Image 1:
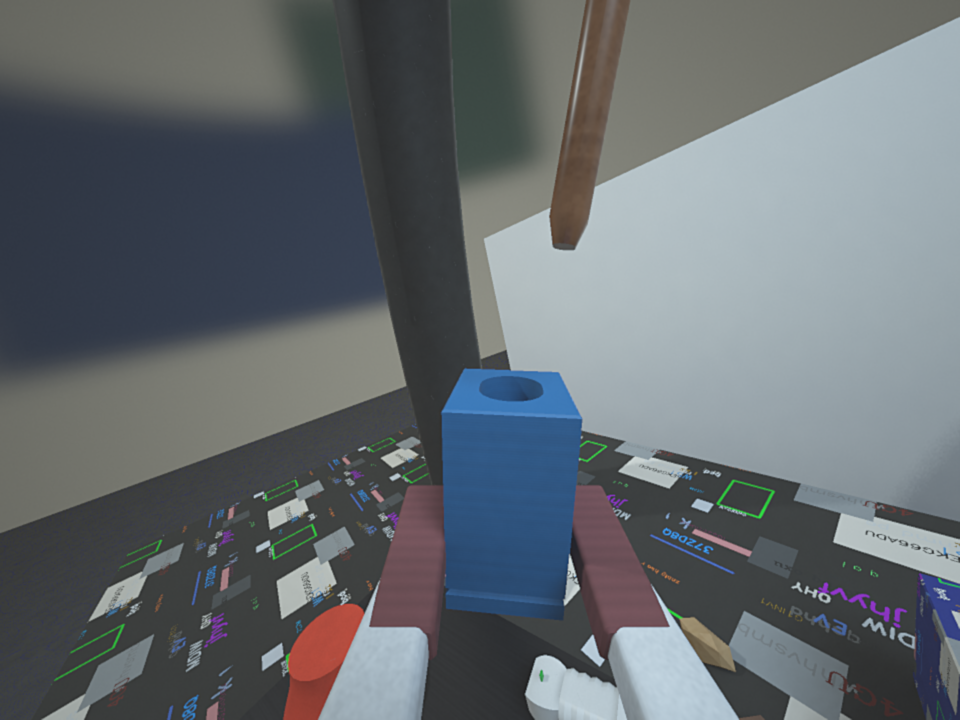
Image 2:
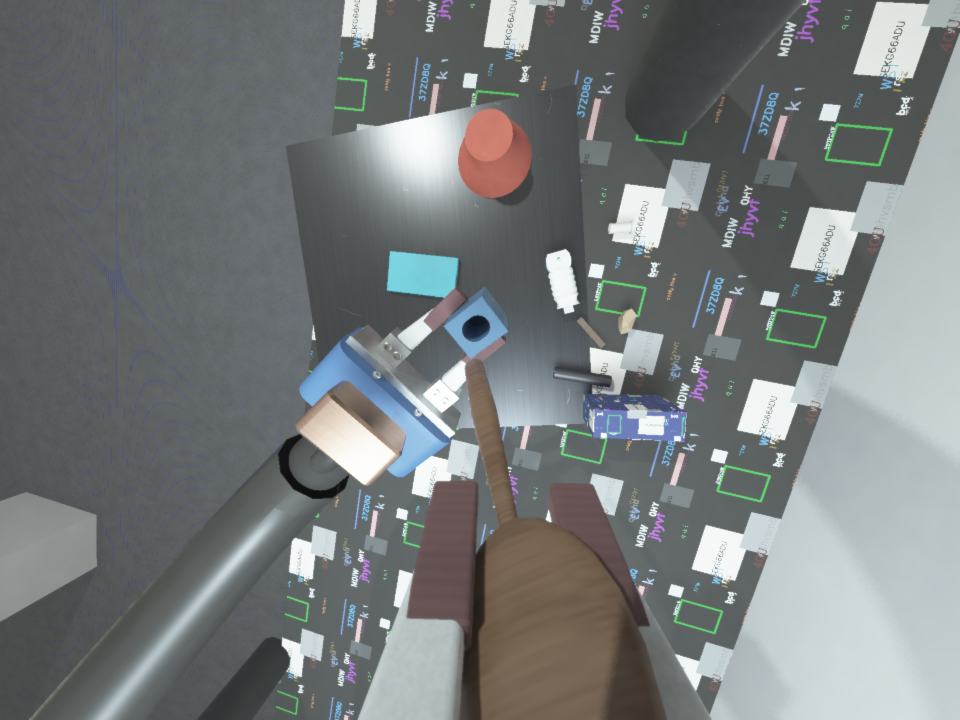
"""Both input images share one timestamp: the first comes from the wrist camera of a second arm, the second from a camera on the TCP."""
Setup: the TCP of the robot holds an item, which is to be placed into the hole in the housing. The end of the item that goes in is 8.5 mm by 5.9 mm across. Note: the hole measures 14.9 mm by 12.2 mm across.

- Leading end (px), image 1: [563, 247]
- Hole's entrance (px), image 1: [511, 387]
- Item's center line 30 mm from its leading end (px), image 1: [603, 26]
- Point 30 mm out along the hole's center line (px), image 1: [516, 221]
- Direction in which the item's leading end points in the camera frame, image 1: [-0.14, 0.98, 0.16]
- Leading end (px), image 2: [472, 363]
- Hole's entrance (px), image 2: [476, 328]
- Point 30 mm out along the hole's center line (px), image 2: [471, 345]
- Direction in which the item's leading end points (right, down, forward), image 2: [-0.10, -0.37, 0.92]
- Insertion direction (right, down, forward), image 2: [0.05, -0.33, 0.94]
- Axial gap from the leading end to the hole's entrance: 25.3 mm
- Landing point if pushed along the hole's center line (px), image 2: [476, 346]
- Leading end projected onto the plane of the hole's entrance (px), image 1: [553, 399]
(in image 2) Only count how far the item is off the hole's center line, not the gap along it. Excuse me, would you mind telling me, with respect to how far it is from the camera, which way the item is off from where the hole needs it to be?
Too far from the camera
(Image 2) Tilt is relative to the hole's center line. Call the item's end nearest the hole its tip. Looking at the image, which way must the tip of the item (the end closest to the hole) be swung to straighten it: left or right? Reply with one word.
right
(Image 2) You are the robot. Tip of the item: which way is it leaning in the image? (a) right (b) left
b
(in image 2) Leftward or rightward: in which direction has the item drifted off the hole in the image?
Rightward
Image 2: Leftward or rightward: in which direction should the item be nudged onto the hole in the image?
Leftward
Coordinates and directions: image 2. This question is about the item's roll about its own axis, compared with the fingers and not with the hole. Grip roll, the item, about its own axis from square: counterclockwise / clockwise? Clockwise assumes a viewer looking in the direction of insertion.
Counterclockwise
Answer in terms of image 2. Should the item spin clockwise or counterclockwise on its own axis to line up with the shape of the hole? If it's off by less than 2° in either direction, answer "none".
Counterclockwise
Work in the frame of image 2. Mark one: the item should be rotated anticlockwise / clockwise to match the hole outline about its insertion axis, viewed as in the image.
anticlockwise
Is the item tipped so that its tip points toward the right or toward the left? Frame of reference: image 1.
Its tip points toward the left.
